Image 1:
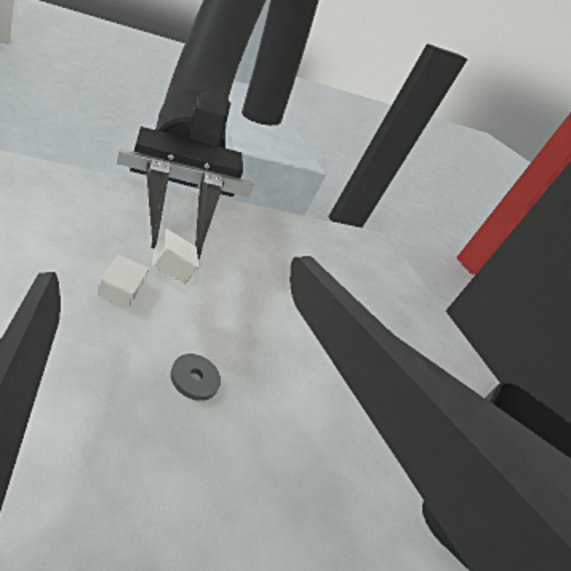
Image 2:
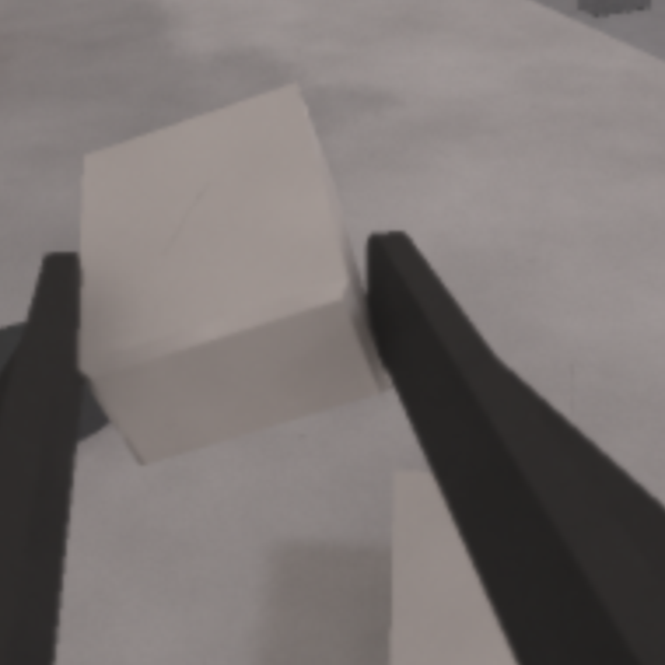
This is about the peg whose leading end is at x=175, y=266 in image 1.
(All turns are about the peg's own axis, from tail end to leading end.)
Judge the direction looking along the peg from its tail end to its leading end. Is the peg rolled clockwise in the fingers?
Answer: No
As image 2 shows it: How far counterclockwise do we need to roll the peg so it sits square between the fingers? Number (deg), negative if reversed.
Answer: -19
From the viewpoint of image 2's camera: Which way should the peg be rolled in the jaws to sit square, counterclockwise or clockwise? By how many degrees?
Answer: Clockwise, 19 degrees
